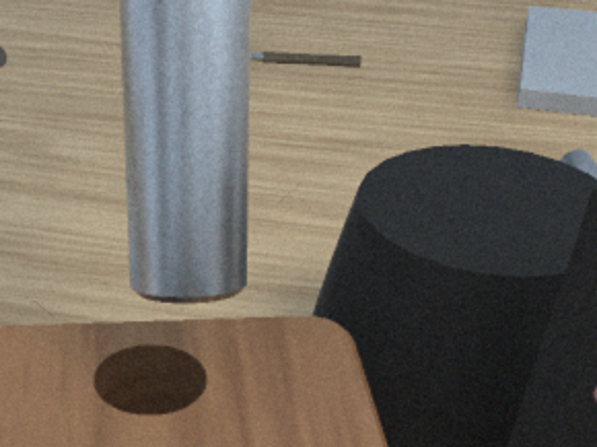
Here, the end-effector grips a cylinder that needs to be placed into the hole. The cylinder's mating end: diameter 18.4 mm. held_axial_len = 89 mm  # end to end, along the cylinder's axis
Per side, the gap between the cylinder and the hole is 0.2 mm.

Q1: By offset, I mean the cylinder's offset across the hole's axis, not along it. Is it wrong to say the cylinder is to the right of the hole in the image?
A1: No
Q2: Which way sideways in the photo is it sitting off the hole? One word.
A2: right
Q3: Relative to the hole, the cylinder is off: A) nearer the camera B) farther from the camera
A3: B
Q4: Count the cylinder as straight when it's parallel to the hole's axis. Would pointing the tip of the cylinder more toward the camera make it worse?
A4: Yes
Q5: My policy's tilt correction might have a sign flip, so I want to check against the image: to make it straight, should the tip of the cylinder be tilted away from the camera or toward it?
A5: The tip should be tilted away from the camera.
